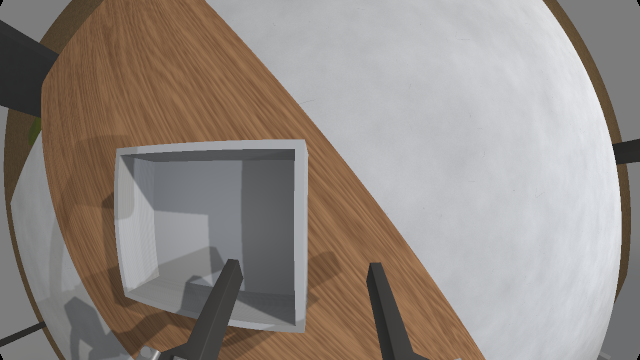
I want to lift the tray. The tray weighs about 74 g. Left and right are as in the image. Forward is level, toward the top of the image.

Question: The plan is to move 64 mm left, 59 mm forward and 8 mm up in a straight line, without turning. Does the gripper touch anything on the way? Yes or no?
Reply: Yes
